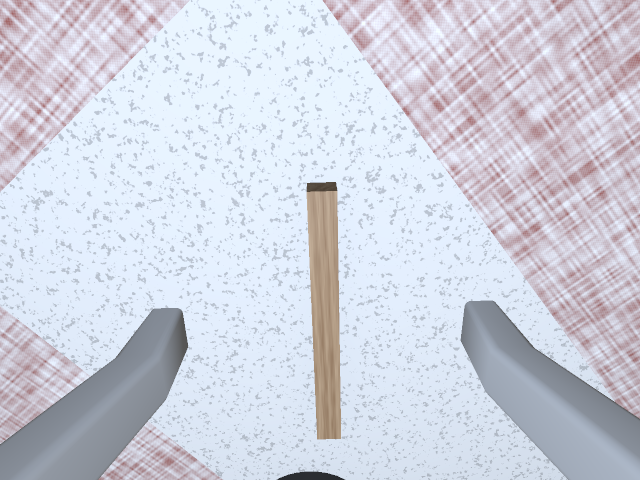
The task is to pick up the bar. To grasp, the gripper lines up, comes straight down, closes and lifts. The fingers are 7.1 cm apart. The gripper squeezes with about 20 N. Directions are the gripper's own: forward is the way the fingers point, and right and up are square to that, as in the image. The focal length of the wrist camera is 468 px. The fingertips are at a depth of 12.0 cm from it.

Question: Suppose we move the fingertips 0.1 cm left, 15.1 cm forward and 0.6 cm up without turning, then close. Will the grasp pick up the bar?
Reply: No.

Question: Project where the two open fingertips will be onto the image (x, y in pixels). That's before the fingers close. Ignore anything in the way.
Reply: (252, 161) and (381, 158)

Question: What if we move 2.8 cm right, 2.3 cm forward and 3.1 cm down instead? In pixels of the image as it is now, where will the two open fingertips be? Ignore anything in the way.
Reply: (301, 367) and (518, 362)

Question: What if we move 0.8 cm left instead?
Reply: (155, 330) and (432, 323)

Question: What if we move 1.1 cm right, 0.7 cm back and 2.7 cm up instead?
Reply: (209, 245) and (532, 238)

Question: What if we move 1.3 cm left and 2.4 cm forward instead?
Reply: (163, 283) and (396, 277)

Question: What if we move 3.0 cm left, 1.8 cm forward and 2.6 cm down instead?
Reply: (116, 368) and (342, 363)
